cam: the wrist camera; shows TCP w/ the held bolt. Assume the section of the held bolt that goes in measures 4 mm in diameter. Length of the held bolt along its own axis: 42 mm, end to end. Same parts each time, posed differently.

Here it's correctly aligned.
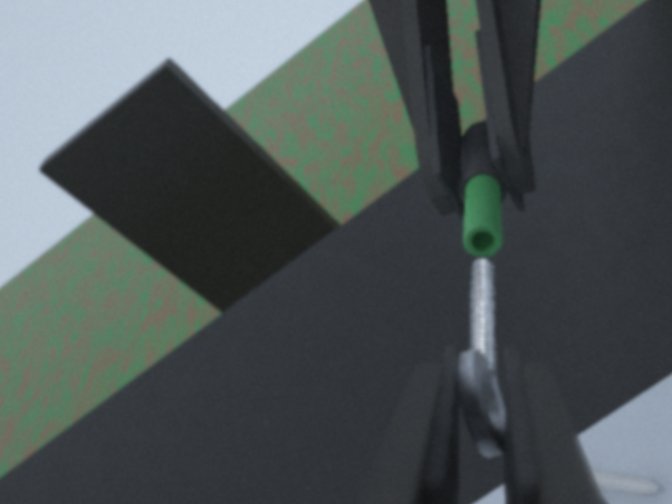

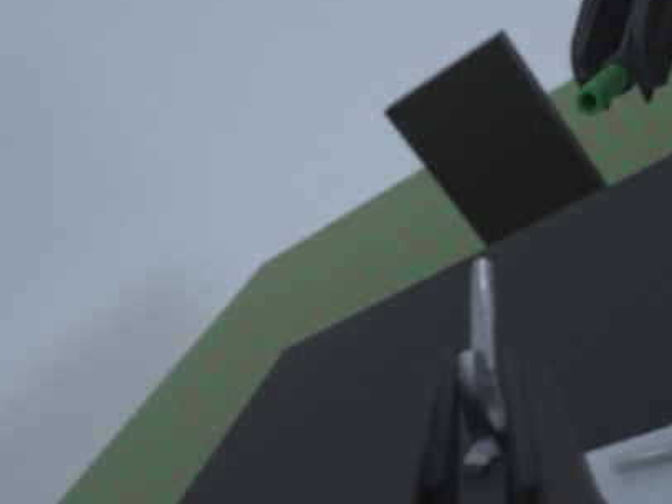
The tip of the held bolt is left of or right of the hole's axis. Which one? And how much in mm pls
right, 4.2 mm
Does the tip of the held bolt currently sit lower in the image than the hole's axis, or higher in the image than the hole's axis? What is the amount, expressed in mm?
lower, 8.8 mm
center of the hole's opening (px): (588, 101)
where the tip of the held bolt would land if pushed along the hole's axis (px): (602, 138)
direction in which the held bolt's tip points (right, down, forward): [-0.01, -0.48, 0.88]

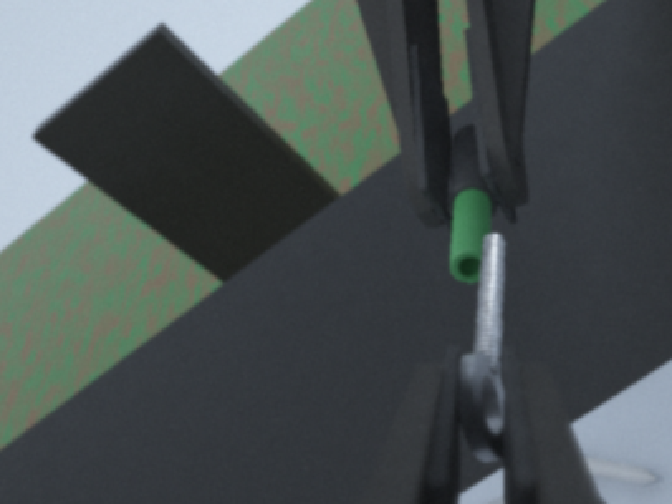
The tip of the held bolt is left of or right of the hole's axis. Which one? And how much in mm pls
right, 4.1 mm
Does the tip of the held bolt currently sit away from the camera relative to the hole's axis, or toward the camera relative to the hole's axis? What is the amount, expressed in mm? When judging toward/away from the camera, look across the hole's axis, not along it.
toward, 5.4 mm
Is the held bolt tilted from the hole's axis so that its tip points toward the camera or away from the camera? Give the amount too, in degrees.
toward, 7 degrees
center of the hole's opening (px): (470, 267)
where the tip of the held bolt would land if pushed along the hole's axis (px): (494, 241)
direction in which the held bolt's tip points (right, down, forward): [0.05, -0.62, 0.78]

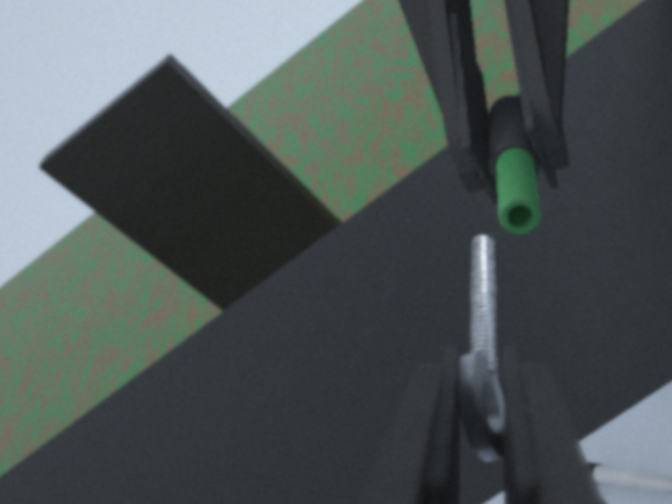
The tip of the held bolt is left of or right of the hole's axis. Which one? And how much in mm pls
left, 6.4 mm
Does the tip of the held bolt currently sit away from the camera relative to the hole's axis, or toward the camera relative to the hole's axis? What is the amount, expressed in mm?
away, 3.2 mm
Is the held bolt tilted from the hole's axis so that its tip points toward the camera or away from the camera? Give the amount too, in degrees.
toward, 9 degrees
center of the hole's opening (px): (519, 216)
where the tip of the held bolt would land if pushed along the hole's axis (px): (483, 234)
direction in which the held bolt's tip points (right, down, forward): [0.00, -0.61, 0.79]

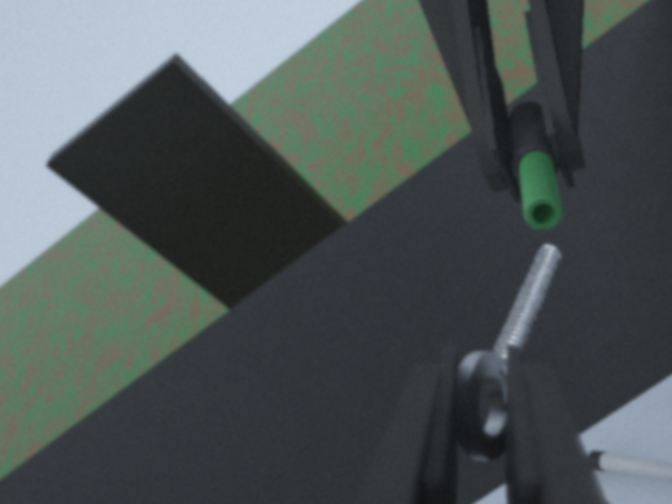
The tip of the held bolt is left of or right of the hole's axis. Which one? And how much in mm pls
right, 0.2 mm
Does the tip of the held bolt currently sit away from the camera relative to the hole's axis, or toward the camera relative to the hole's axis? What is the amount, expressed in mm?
toward, 1.2 mm
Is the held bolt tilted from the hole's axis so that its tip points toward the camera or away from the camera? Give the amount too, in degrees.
toward, 4 degrees
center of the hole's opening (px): (543, 213)
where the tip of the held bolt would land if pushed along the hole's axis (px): (543, 208)
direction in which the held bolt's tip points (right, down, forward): [0.31, -0.56, 0.77]

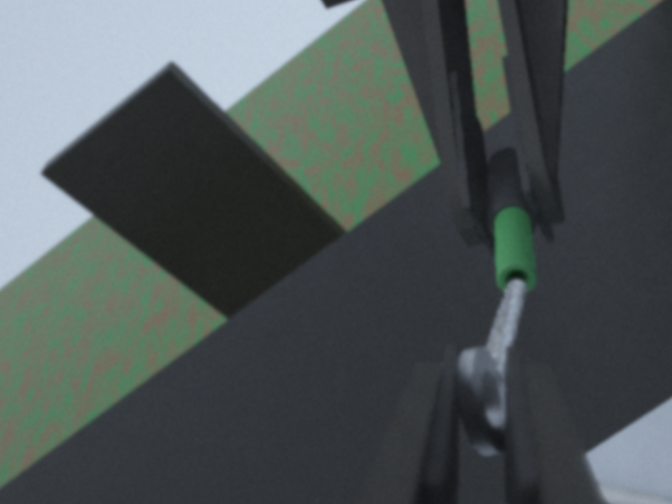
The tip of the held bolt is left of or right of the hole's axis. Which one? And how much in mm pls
0.0 mm
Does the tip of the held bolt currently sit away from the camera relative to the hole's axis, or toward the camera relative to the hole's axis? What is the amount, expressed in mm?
0.0 mm
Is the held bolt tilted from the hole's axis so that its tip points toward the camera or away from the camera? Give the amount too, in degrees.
away, 8 degrees
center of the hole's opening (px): (516, 279)
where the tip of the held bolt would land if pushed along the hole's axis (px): (516, 279)
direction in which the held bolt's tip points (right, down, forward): [0.16, -0.36, 0.92]

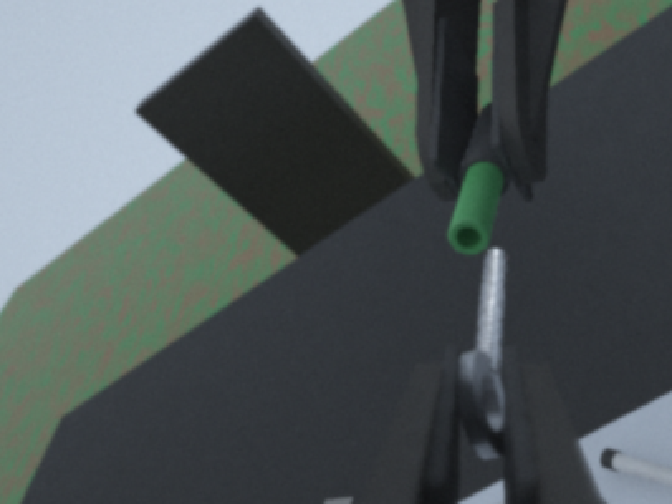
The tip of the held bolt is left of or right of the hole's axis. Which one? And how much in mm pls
right, 5.4 mm
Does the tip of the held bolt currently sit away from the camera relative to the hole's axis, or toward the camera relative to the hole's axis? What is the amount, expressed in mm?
away, 1.9 mm
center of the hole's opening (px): (468, 238)
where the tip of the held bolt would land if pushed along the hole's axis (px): (496, 254)
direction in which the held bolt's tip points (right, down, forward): [0.06, -0.54, 0.84]

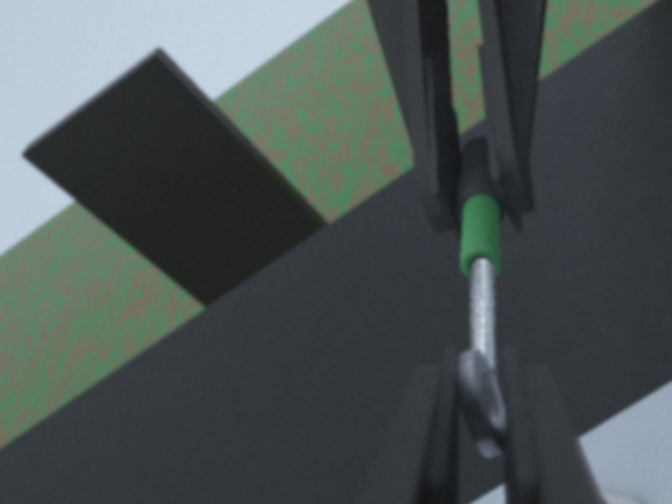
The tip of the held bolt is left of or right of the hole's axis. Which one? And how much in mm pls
right, 0.4 mm
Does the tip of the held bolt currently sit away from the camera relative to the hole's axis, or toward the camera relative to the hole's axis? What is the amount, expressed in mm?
toward, 2.0 mm
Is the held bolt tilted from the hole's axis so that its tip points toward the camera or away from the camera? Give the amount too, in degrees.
0 degrees
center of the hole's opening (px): (480, 265)
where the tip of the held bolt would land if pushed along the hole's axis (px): (482, 256)
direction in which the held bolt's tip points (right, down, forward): [-0.01, -0.48, 0.88]
